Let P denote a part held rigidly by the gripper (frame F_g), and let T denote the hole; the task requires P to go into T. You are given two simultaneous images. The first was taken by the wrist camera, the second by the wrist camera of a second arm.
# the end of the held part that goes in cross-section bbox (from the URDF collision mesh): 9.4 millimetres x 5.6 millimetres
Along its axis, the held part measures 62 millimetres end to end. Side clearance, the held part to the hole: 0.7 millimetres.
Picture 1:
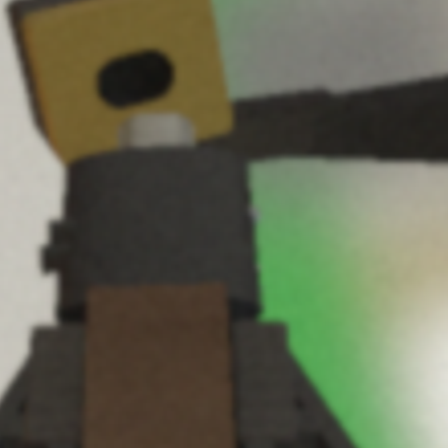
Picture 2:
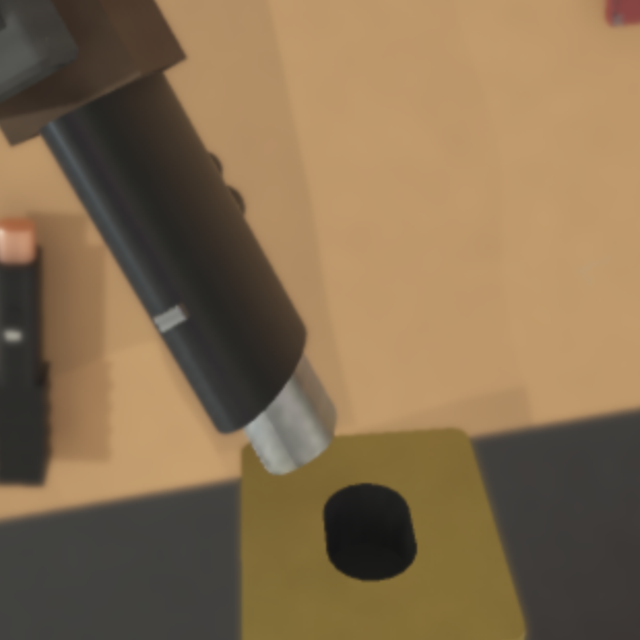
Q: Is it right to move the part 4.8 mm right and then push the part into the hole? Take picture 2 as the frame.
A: No. Tilt the part's rear end 29° right and 17° towards the camera, pivoting on its tip. Twist it 5° counterclockwise, as seen from its rear end. Then make that move, and guide it straight in.
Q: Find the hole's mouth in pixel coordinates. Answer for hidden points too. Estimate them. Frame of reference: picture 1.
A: (135, 79)
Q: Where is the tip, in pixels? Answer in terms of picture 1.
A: (155, 130)
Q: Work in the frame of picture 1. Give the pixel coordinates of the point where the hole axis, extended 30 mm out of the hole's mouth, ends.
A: (199, 130)
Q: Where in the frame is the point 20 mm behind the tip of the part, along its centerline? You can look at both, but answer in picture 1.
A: (157, 250)
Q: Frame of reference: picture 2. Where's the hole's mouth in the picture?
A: (369, 529)
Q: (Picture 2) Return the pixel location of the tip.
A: (304, 442)
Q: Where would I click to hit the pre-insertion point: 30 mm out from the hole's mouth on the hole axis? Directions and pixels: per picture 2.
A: (370, 180)
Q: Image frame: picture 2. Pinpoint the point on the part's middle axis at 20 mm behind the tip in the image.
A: (171, 211)
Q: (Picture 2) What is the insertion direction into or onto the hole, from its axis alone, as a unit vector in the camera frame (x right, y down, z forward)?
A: [-0.01, 0.93, 0.38]
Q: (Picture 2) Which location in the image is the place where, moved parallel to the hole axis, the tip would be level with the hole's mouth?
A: (306, 530)
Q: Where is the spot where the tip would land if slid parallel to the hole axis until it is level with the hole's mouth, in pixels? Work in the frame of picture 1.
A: (140, 116)
